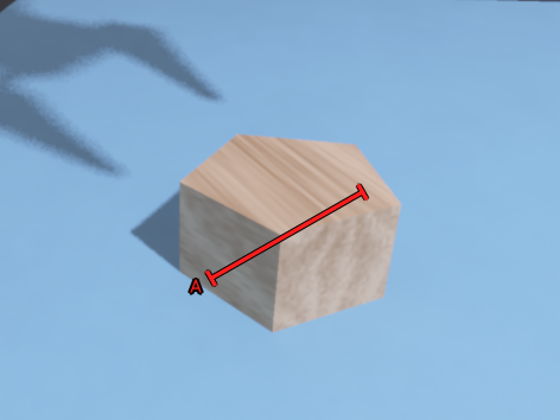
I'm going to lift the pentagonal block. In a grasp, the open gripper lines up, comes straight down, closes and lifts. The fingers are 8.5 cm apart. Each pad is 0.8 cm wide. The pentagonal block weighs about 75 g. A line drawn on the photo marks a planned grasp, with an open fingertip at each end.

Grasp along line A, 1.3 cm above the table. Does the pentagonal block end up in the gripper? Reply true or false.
true
